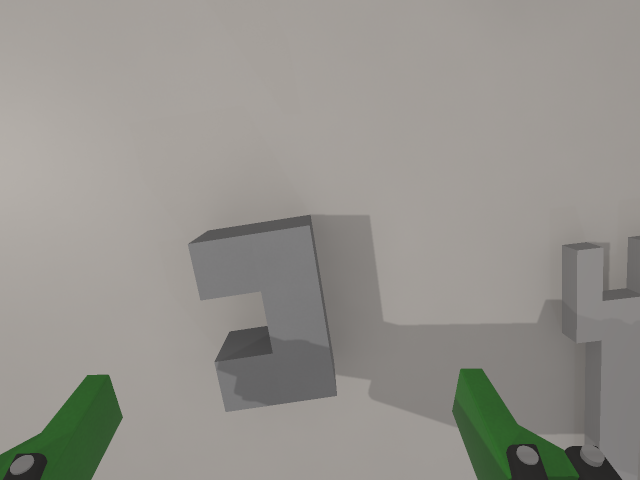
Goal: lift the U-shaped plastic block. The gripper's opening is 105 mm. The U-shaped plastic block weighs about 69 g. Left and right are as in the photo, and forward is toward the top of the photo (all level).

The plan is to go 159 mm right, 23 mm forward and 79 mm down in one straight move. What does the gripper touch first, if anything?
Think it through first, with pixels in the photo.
Path of the gripper's tip: (286, 394) to (618, 258)
Height above the table: 64 mm to -15 mm
After 75 mm, a finger hits the U-shaped plastic block at (312, 343).
Answer: The U-shaped plastic block
